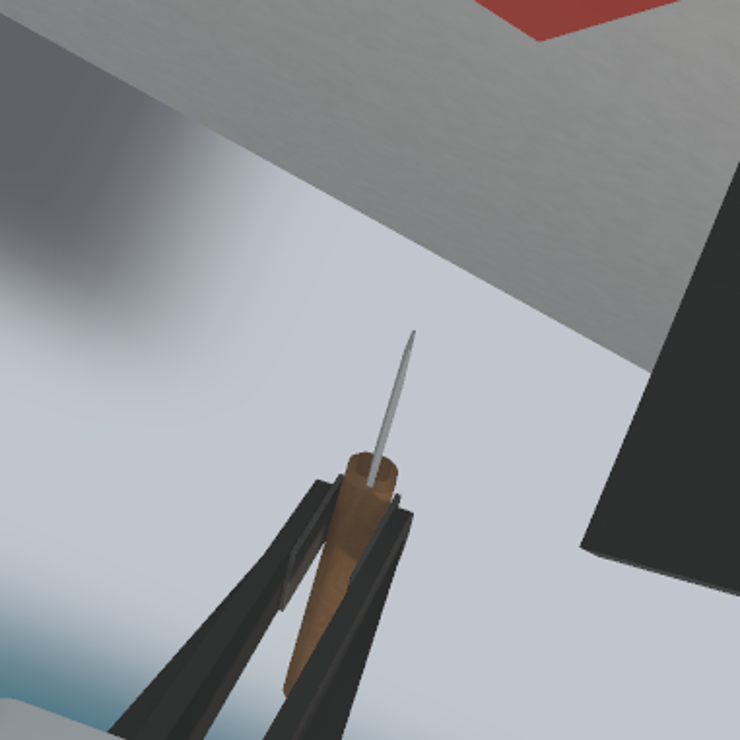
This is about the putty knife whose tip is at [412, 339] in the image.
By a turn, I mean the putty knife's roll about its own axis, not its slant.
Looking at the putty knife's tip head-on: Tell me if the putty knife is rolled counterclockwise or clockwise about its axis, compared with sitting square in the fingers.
Counterclockwise

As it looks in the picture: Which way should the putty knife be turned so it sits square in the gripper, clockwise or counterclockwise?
Clockwise

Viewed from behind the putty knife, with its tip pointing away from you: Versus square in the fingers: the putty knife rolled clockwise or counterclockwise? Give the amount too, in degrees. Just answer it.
10.6 deg clockwise

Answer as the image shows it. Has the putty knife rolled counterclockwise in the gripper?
Yes
